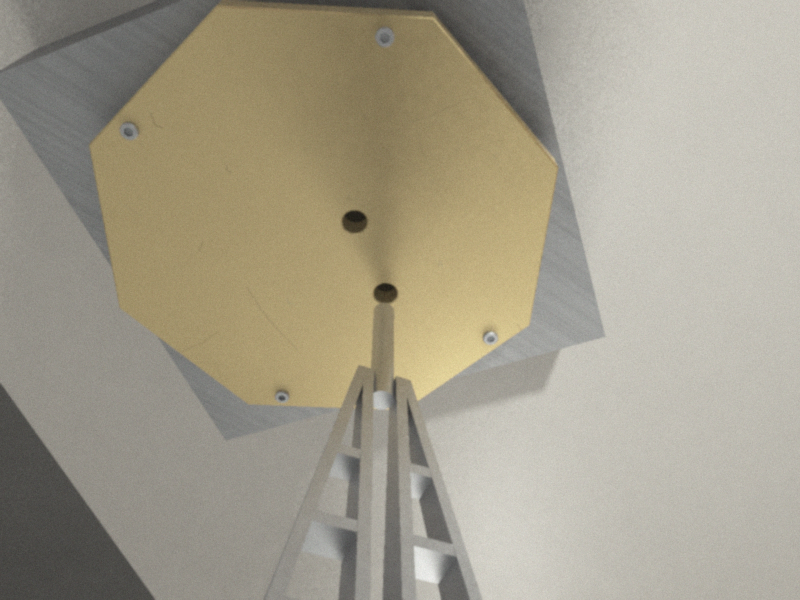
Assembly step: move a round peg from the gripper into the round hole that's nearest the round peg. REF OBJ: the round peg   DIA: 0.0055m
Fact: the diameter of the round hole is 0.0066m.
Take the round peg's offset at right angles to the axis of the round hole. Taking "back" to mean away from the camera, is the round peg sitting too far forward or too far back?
too far back
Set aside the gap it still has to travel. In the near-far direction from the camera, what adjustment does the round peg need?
Move it nearer the camera.
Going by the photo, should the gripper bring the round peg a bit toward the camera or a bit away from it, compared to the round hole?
A bit toward the camera, 0.8 mm.
